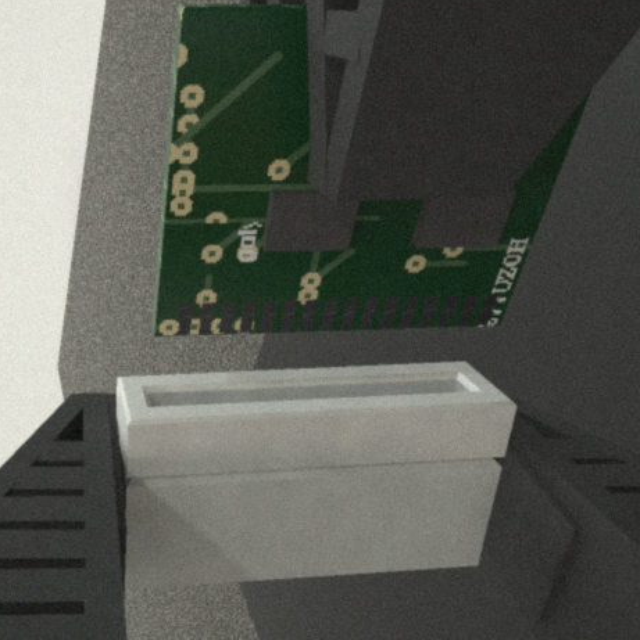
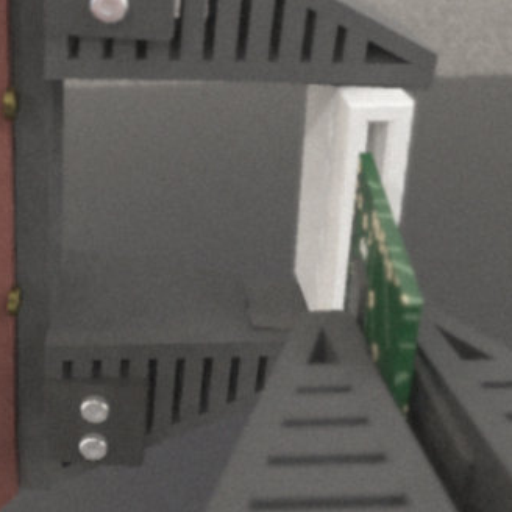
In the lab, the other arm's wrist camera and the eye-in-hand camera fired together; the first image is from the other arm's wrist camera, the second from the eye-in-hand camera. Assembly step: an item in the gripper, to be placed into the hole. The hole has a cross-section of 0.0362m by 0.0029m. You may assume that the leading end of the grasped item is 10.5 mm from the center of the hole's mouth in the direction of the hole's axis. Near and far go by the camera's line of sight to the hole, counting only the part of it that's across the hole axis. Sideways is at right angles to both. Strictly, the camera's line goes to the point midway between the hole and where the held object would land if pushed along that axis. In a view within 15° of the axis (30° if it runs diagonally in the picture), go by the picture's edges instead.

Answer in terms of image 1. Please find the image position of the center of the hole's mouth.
(310, 388)
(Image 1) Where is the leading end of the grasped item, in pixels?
(327, 327)
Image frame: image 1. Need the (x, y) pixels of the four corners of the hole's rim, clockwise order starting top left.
(147, 388), (457, 374), (473, 388), (152, 403)
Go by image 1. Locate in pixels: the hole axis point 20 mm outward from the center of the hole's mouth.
(331, 219)
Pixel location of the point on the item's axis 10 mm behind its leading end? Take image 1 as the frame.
(347, 239)
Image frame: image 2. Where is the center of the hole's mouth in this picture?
(367, 237)
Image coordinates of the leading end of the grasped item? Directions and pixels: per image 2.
(352, 269)
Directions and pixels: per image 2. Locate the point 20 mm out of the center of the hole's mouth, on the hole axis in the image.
(416, 322)
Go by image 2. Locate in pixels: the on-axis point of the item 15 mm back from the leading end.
(368, 343)
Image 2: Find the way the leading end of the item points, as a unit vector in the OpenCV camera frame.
[0.14, -0.39, 0.91]
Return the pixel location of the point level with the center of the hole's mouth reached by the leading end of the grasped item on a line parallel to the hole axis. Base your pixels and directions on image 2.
(332, 228)
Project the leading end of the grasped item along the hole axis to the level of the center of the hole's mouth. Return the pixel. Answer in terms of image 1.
(315, 417)
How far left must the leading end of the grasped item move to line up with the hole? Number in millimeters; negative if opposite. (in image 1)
1
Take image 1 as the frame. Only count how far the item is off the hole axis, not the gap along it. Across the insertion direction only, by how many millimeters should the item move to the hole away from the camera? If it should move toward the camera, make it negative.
+5 mm
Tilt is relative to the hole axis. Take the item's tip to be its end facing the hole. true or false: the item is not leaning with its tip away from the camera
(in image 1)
false
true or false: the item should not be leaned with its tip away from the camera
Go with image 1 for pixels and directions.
true
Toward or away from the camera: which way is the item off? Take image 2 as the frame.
Toward the camera
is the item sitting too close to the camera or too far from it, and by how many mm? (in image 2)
too close to the camera, 4 mm
